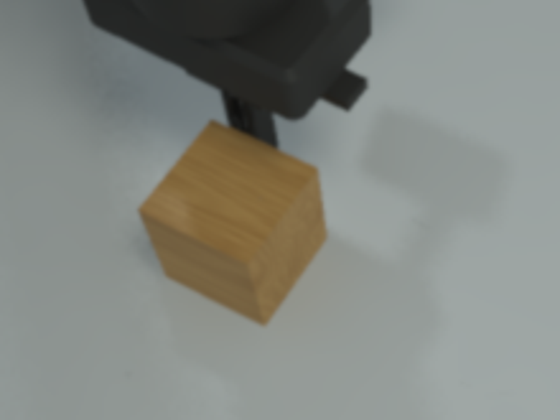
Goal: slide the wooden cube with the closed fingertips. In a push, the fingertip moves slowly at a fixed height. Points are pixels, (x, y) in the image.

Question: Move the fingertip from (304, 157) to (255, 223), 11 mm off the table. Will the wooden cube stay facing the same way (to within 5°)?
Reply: Yes
